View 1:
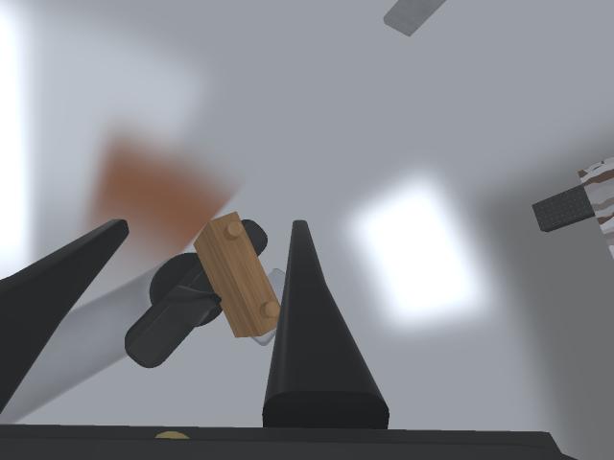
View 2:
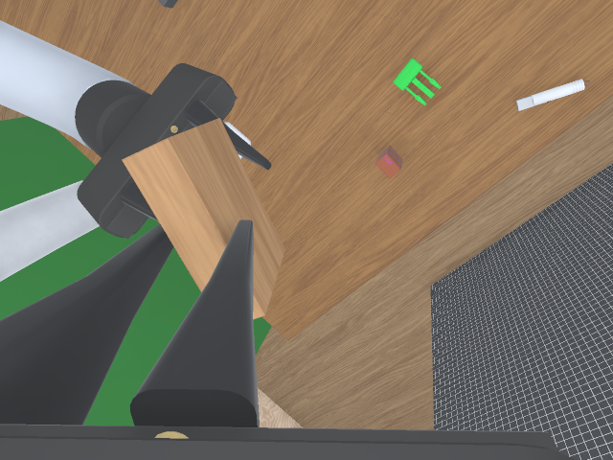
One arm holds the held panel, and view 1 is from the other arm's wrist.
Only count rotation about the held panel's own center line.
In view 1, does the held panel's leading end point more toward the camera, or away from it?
Toward
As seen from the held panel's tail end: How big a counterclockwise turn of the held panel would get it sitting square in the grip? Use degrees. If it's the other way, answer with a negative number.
-24
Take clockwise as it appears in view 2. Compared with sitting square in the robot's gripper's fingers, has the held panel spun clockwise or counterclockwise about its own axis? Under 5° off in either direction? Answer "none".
Counterclockwise
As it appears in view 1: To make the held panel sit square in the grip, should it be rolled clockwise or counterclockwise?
Counterclockwise
